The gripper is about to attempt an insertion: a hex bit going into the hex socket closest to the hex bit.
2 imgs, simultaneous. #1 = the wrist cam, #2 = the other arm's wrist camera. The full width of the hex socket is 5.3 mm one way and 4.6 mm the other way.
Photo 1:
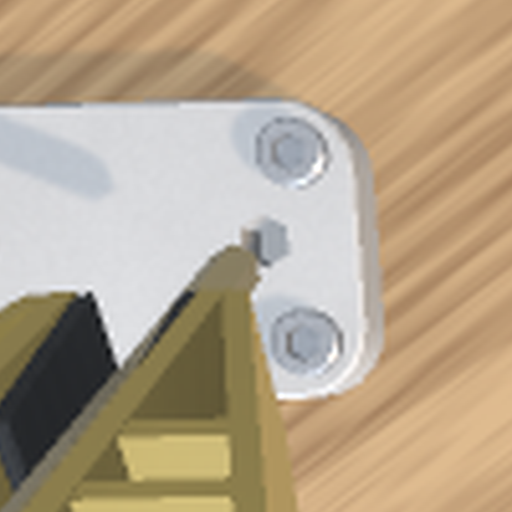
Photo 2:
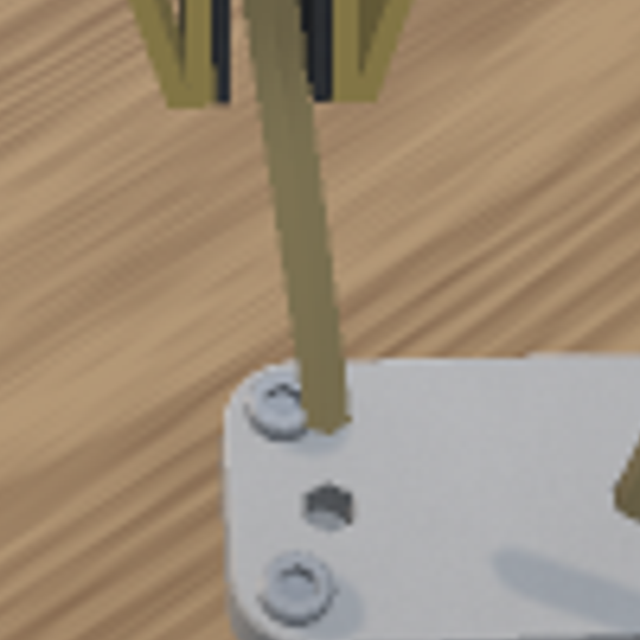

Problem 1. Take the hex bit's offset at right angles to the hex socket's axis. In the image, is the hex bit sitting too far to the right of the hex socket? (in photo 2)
No
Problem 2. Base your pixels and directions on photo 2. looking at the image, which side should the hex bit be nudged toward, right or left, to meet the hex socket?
right
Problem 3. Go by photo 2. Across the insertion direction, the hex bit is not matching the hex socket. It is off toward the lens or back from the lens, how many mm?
Back from the lens, 2.7 mm.
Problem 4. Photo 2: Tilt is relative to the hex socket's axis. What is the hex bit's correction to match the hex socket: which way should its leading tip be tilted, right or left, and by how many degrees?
Left, 14 degrees
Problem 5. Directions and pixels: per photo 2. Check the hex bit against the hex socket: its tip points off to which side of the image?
Right
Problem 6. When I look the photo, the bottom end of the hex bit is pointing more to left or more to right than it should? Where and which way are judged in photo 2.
right
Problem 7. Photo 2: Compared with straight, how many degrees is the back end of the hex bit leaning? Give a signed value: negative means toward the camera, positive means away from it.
+13°
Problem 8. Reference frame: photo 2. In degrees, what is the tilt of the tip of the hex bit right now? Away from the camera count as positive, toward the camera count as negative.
-13°
